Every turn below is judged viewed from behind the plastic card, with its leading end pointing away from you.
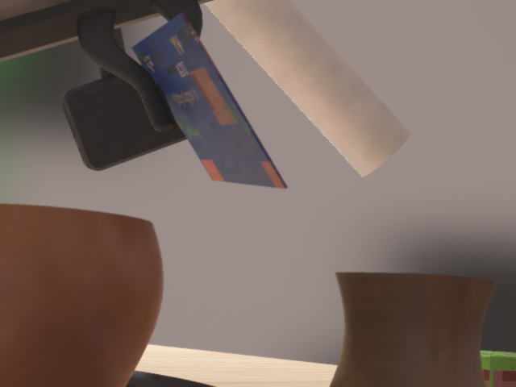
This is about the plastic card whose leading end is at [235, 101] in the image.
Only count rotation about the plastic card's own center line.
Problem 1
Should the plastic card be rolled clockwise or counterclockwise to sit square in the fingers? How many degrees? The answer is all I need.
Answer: 14.2° counterclockwise
